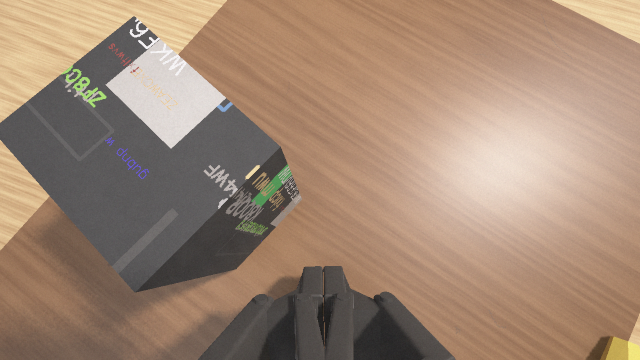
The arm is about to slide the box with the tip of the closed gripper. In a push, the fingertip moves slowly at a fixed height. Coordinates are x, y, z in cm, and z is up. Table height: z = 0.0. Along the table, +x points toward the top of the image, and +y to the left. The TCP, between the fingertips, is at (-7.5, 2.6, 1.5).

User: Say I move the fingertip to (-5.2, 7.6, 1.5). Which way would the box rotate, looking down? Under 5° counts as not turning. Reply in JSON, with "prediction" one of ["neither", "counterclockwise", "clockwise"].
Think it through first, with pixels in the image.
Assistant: The push goes from (323, 289) to (216, 236).
In the image, it goes mostly left.
The center of mass is at (198, 176). Projected to the push's height, it's at (220, 189).
The push's line passes below the center of mass.
Pushing left, below the center of mass, turns it clockwise.
Answer: {"prediction": "clockwise"}
